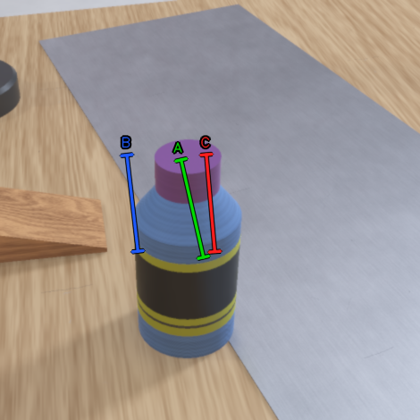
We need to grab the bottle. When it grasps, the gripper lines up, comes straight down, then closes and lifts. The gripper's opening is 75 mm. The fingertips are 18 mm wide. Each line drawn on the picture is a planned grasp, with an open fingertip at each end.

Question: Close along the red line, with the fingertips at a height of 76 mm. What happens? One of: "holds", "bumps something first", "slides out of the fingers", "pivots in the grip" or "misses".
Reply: holds
